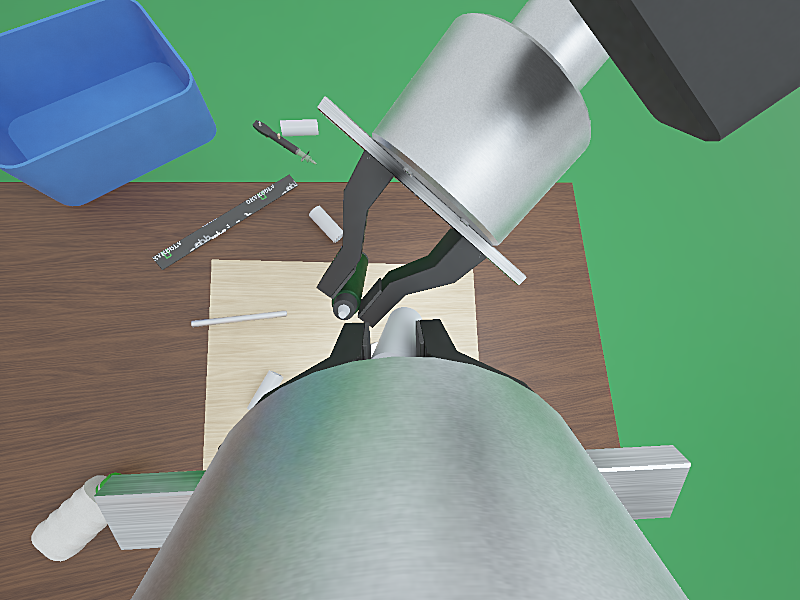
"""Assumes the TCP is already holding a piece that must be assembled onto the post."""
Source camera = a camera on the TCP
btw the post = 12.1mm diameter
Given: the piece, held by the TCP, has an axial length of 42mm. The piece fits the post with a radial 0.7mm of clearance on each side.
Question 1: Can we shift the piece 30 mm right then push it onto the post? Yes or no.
No. That move goes the wrong way. Swing the piece's tail end 10.7° right and 2.0° closer to the camera, pivoting on its leading end. Shift the piece 30 mm left. Then push it straight on.
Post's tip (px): (342, 314)
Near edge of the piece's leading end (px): (407, 306)
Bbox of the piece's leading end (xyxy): [388, 306, 423, 338]
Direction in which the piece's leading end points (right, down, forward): [0.15, -0.37, 0.92]
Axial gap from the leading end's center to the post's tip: 3 mm
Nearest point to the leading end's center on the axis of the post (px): (341, 317)
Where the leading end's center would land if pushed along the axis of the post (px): (405, 320)
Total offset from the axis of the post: 30 mm
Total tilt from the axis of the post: 10.9°
